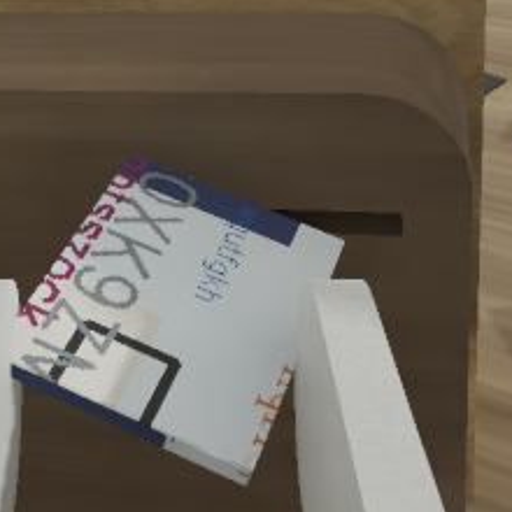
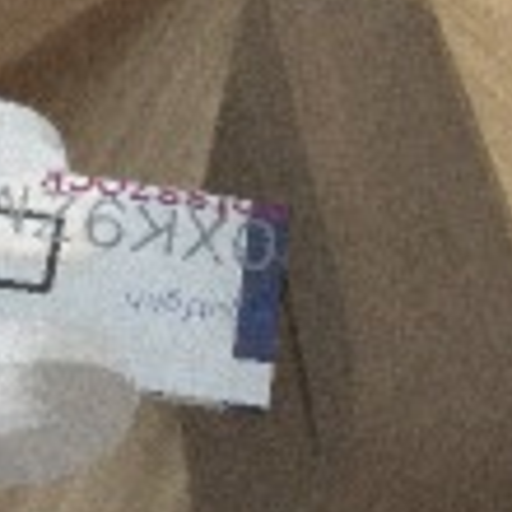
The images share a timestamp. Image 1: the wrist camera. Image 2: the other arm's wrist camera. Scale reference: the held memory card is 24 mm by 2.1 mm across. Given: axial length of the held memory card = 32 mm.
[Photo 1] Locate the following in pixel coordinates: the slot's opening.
(284, 221)
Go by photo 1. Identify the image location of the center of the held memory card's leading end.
(235, 202)
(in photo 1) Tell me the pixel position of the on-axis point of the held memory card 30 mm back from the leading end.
(126, 402)
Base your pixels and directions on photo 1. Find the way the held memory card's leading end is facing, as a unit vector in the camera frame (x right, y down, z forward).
[0.36, -0.44, 0.82]
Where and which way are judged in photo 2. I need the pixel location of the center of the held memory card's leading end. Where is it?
(279, 307)
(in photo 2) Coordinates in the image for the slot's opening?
(299, 364)
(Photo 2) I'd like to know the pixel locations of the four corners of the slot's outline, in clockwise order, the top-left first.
(285, 272), (321, 448), (314, 465), (279, 290)
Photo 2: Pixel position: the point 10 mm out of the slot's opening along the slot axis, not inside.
(207, 362)
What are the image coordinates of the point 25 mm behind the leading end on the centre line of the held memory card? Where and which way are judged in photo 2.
(46, 274)
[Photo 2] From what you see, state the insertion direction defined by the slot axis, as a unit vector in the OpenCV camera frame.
[0.99, 0.04, 0.16]
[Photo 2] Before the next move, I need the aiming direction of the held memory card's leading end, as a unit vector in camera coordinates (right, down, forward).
[0.99, 0.14, -0.02]
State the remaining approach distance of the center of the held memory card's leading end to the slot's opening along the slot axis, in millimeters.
2.2 mm
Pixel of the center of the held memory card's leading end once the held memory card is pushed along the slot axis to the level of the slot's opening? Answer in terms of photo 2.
(299, 308)
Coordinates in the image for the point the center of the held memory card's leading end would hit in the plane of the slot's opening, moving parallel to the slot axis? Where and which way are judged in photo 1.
(237, 191)
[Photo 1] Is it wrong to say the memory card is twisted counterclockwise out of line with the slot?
Yes
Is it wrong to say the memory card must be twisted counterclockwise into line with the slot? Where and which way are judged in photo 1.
No
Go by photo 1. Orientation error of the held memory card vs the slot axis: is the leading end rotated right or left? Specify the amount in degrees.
Right, 10.3°
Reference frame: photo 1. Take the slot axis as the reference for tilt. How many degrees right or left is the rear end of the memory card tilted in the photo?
10.3° left.
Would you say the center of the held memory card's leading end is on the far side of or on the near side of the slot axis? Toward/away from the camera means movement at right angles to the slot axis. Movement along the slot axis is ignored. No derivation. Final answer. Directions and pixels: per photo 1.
Near side
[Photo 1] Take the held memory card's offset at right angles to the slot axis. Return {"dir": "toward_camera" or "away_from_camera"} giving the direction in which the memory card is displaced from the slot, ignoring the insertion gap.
{"dir": "toward_camera"}
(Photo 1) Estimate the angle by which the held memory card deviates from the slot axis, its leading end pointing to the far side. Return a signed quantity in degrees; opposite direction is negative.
-5.4
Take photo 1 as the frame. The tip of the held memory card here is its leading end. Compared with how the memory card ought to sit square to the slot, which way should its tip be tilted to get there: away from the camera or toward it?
Away from the camera
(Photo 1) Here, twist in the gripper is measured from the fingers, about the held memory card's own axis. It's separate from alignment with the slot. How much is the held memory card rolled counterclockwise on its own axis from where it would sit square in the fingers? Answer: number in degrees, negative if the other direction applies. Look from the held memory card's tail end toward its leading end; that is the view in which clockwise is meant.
-11.6
